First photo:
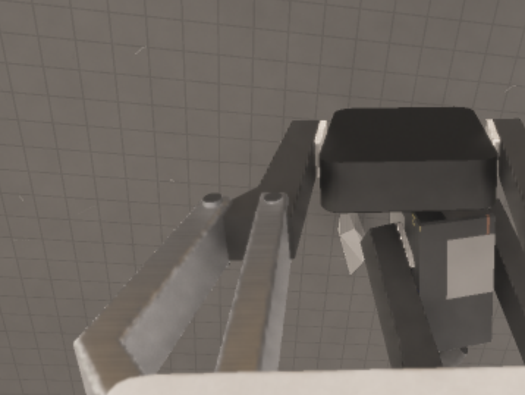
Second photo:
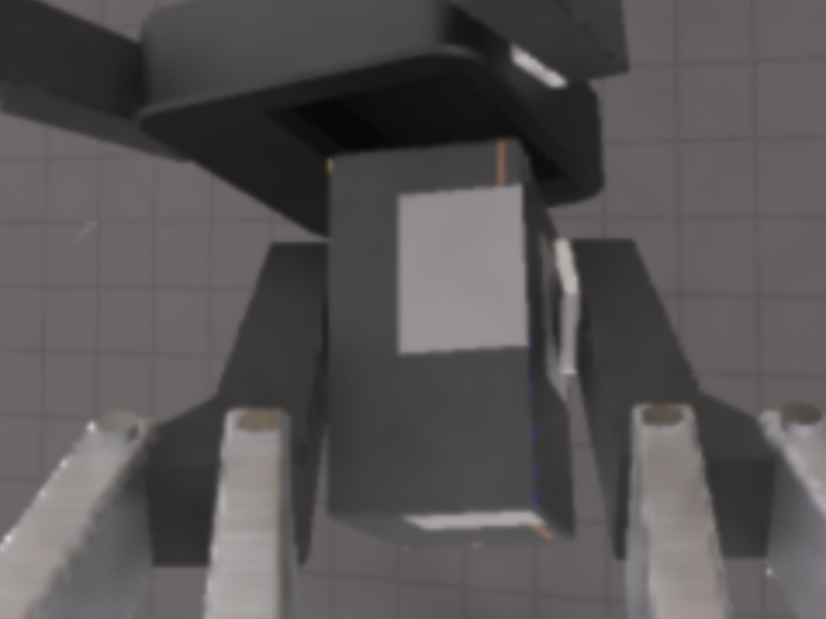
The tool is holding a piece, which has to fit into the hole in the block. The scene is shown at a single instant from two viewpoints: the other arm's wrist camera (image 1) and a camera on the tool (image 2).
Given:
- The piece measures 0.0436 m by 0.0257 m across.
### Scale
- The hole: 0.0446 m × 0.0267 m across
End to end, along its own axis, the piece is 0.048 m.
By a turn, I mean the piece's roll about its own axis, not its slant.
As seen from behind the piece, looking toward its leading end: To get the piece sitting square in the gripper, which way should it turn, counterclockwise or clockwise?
clockwise
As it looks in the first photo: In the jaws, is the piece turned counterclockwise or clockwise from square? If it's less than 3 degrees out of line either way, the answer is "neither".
clockwise
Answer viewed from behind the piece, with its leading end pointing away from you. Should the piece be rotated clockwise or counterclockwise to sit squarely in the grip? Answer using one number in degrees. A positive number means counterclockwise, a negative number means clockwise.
-12
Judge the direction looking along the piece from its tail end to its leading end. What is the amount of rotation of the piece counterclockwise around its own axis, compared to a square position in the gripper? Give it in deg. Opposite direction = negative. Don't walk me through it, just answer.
12
